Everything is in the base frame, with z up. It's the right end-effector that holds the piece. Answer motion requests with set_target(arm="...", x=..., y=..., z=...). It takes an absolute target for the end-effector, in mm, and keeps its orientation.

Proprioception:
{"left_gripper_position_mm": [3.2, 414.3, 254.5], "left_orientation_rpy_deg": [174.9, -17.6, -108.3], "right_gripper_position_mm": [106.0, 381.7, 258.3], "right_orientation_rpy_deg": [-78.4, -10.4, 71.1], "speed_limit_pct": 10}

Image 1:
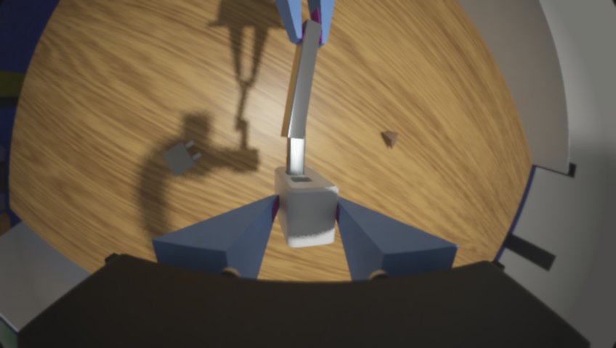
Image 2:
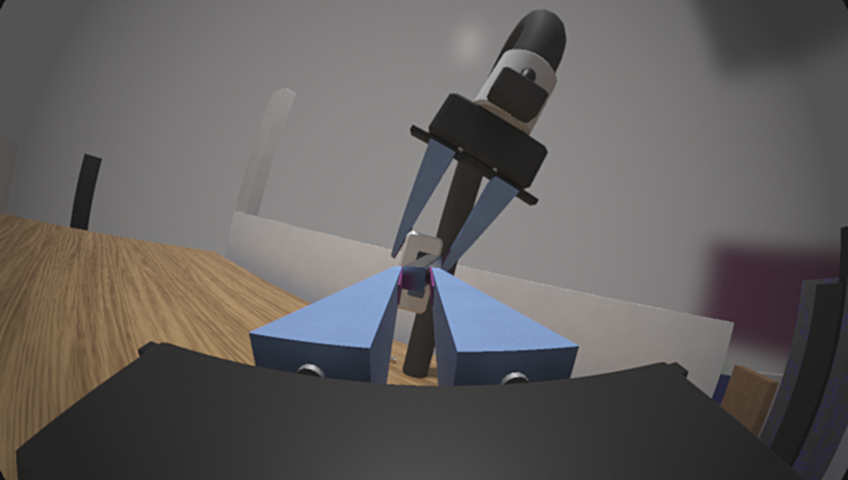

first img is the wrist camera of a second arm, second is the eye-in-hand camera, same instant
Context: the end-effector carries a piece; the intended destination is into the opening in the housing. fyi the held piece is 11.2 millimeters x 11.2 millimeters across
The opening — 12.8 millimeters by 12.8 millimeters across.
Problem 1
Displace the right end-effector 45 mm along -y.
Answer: set_target(arm="right", x=106.0, y=336.7, z=258.3)

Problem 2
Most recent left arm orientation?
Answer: [174.9, -17.6, -108.3]
